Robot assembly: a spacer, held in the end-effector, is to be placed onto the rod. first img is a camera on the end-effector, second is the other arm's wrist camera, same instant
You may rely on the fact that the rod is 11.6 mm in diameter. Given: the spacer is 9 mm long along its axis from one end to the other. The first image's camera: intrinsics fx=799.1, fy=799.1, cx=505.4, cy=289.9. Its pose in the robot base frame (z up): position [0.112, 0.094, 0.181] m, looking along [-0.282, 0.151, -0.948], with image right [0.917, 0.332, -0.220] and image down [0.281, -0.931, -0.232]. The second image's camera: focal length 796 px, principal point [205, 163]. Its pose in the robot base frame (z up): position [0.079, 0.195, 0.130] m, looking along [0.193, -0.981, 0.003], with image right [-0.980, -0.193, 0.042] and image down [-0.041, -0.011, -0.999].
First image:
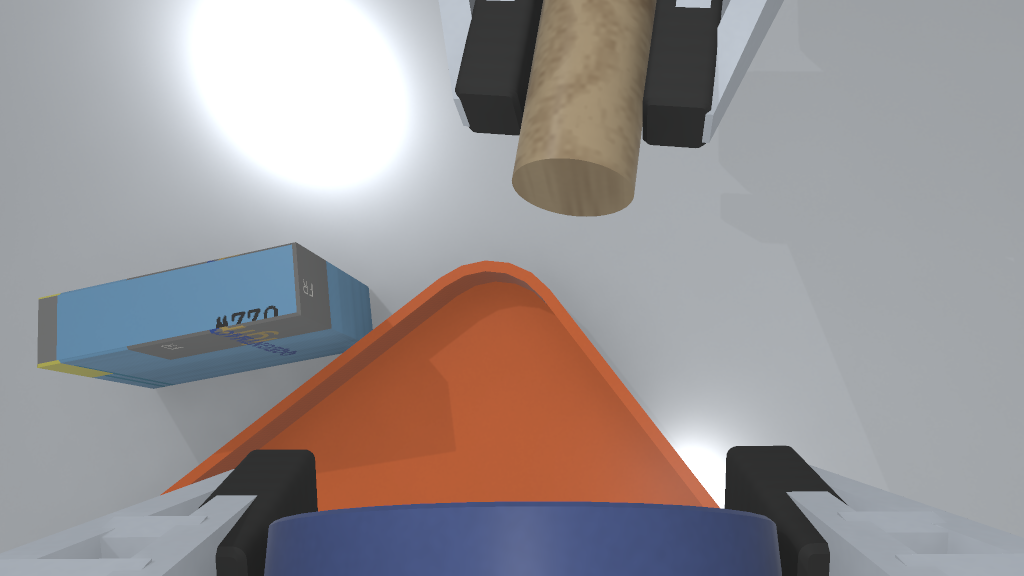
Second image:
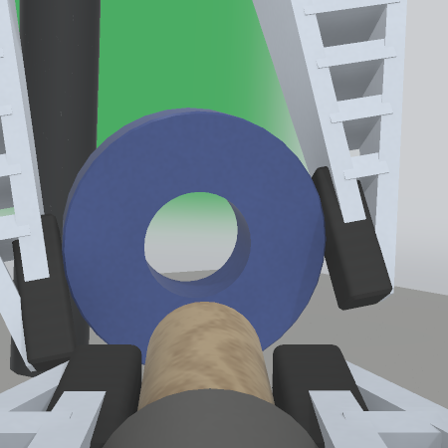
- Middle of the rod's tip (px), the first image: [572, 189]
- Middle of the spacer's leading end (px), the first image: [520, 527]
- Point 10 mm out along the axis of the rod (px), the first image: [558, 287]
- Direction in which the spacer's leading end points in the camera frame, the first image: [0.00, -0.93, 0.36]
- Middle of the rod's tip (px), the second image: [204, 357]
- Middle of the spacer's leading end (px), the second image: [198, 245]
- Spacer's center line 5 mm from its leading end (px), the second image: [192, 237]
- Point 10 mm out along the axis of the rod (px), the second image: [203, 324]
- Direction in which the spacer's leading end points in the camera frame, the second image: [0.18, 0.13, -0.98]
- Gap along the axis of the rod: 31 mm
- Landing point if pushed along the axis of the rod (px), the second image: [199, 317]
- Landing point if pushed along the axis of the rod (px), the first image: [573, 168]

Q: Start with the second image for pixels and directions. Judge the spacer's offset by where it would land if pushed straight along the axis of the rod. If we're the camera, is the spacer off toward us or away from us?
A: toward us

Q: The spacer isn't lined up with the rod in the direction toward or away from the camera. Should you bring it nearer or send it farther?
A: Farther

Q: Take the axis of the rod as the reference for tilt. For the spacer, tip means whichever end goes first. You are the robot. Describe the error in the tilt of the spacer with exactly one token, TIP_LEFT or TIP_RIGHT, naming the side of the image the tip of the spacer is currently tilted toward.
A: TIP_RIGHT

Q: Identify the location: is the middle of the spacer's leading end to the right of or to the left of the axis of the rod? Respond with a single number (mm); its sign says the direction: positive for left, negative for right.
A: 0
